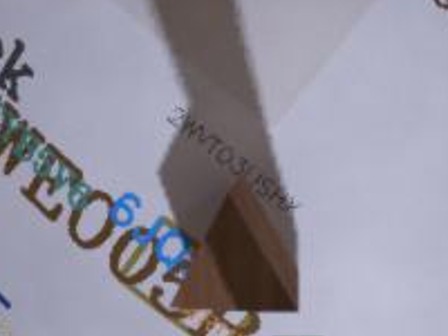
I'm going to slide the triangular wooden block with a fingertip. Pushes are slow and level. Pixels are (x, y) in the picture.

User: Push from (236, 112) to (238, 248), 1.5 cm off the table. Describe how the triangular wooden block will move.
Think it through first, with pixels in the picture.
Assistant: In the picture, it goes mostly down.
The center of mass is at (238, 254).
The push's line passes through the center of mass.
Pushing down, through the center of mass, slides it with almost no turn.
Answer: It slides along with almost no turn.
